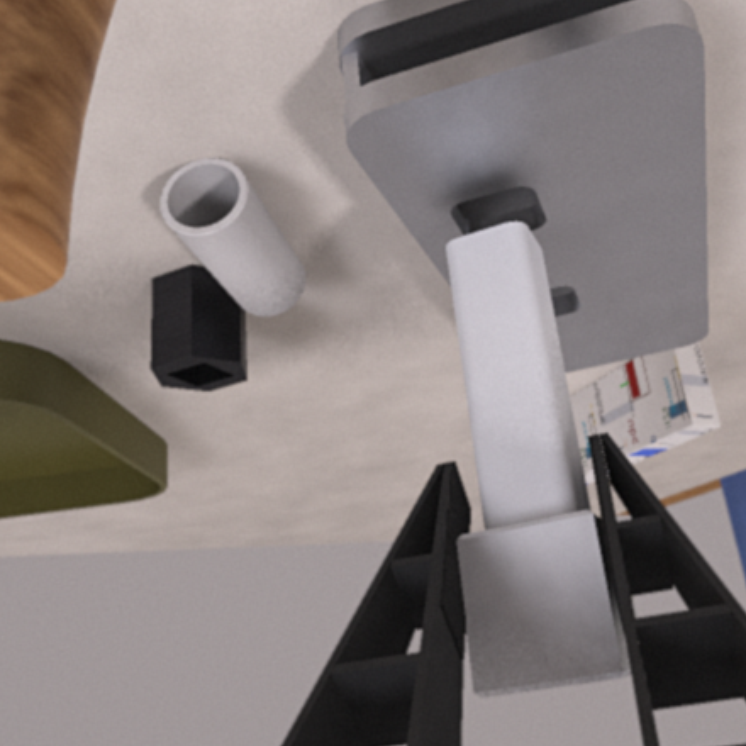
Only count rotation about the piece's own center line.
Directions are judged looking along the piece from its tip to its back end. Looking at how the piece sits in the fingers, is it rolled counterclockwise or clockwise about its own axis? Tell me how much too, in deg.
Clockwise, 8°
